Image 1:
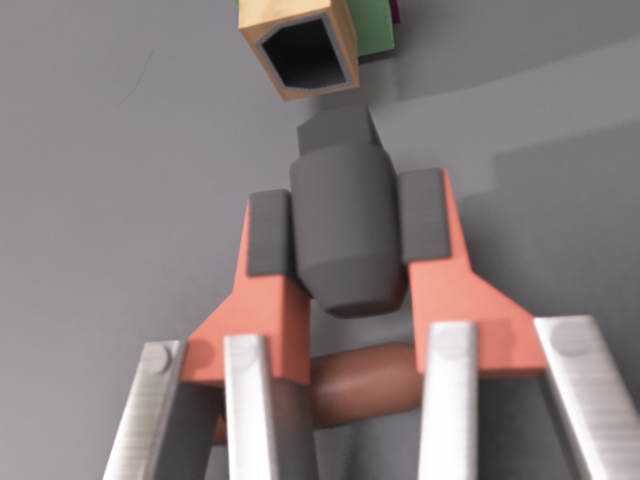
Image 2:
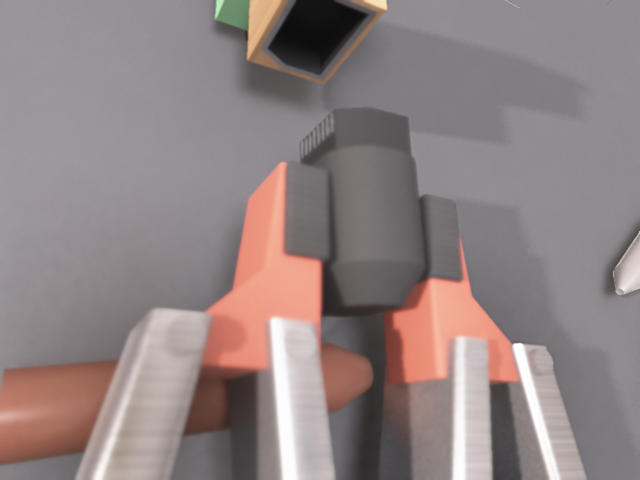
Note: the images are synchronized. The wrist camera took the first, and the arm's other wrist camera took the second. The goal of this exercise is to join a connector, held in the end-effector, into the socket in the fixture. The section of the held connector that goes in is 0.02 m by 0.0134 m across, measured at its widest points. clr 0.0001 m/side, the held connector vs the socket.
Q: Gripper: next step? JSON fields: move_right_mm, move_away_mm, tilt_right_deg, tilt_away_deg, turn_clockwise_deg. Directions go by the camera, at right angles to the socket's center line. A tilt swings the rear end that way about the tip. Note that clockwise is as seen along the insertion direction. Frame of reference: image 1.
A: {"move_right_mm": -6.9, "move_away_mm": 2.0, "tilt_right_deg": -4, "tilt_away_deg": -2, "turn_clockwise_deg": 0}

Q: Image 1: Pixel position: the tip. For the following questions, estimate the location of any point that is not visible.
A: (341, 135)

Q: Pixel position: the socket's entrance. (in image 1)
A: (304, 59)

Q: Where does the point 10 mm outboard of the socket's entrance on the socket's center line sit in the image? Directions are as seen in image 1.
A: (305, 100)

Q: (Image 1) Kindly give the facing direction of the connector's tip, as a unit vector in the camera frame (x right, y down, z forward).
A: [-0.10, -0.95, 0.31]

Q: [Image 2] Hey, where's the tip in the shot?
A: (347, 132)

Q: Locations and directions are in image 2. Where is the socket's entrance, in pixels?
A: (312, 36)

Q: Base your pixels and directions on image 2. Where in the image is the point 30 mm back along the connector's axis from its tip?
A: (355, 289)

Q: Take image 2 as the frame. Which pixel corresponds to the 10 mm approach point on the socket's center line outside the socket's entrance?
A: (312, 79)

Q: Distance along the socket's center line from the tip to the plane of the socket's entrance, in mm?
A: 19.7 mm

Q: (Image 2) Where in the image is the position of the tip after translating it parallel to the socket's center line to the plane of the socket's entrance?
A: (344, 47)

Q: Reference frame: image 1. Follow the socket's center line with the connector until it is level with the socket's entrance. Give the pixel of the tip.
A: (337, 52)

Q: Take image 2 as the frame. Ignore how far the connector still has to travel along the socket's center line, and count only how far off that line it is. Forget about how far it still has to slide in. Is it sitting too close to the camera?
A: No
